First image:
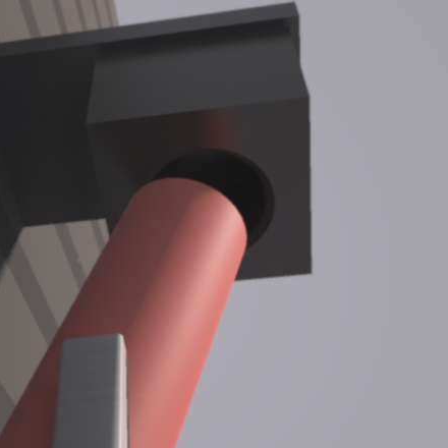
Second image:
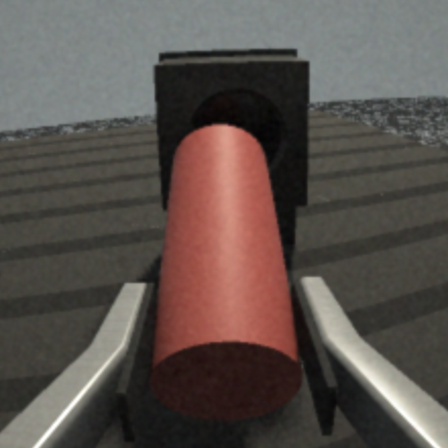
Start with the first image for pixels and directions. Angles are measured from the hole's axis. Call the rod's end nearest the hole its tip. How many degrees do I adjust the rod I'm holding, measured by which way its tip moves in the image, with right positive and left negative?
-16°
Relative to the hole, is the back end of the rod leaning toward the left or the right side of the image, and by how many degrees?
Toward the left side, 16 degrees
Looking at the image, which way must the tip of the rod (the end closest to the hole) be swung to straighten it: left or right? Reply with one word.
left
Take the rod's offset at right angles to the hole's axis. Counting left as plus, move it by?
-5 mm
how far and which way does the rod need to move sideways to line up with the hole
5 mm right
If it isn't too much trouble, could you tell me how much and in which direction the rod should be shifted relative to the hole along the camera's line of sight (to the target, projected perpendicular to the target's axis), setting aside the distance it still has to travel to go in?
6 mm away from the camera
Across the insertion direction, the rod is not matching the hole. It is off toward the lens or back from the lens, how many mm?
Toward the lens, 6 mm.
